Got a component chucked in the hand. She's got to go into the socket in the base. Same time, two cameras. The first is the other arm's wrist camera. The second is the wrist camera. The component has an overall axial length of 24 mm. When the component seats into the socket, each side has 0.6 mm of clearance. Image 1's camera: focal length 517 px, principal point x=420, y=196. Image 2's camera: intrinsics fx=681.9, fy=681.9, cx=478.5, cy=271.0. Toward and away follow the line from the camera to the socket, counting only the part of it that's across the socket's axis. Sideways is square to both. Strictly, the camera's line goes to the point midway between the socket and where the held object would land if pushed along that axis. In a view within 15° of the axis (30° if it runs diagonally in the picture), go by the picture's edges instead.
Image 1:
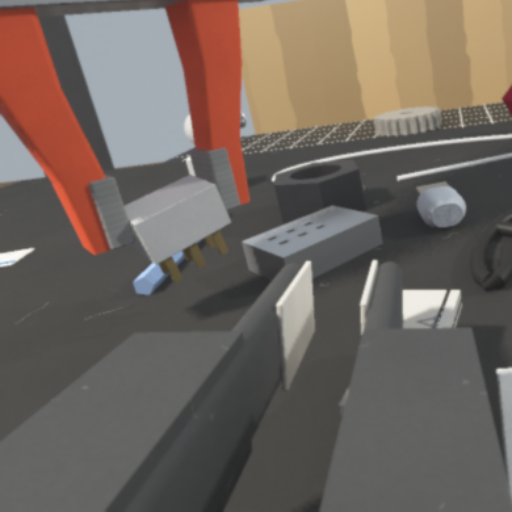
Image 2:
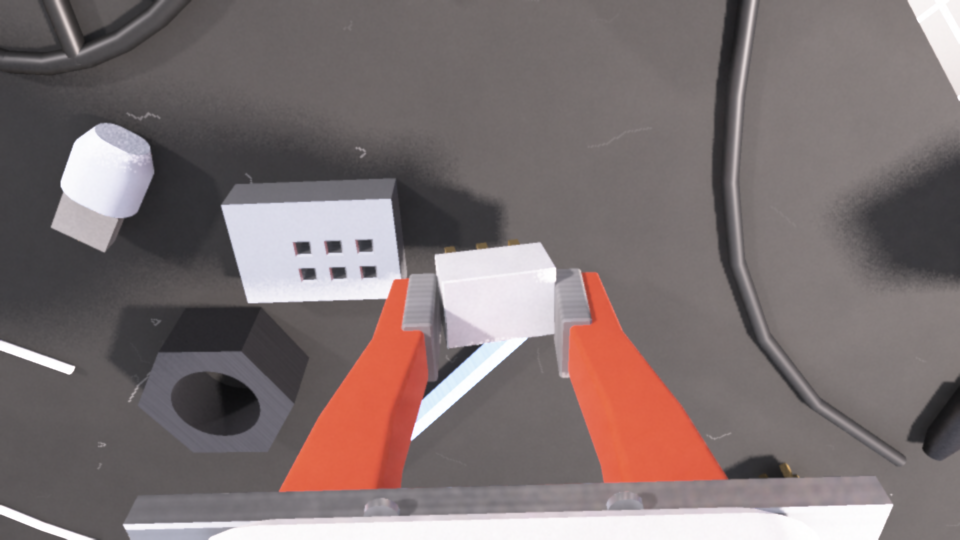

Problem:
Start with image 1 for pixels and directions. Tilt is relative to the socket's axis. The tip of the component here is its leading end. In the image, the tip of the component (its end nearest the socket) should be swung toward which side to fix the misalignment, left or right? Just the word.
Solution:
left

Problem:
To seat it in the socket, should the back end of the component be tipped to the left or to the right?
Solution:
right

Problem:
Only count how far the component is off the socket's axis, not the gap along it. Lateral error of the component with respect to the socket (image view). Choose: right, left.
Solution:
Left

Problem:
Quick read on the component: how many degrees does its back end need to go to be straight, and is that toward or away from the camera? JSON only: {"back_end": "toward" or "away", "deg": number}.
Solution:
{"back_end": "away", "deg": 9}

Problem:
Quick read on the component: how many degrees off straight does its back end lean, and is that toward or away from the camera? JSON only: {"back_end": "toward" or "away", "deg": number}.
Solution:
{"back_end": "toward", "deg": 9}

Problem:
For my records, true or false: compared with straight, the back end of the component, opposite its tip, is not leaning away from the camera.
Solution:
True

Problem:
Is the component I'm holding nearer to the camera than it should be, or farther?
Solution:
It's nearer than it should be.

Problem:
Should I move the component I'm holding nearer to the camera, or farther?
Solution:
I should move it farther.

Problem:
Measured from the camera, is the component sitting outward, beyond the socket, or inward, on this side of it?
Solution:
Inward
